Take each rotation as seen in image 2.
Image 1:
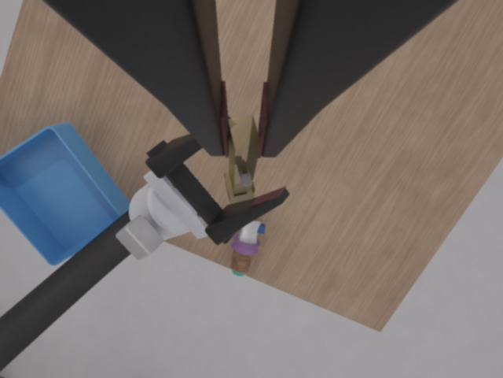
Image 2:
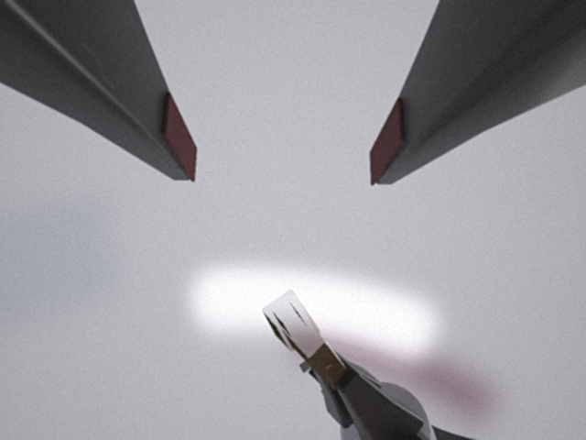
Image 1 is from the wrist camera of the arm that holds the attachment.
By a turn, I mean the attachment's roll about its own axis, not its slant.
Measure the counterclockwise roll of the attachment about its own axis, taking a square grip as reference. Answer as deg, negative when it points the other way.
-14
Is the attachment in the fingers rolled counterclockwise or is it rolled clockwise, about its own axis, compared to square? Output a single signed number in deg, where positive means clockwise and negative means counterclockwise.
+14
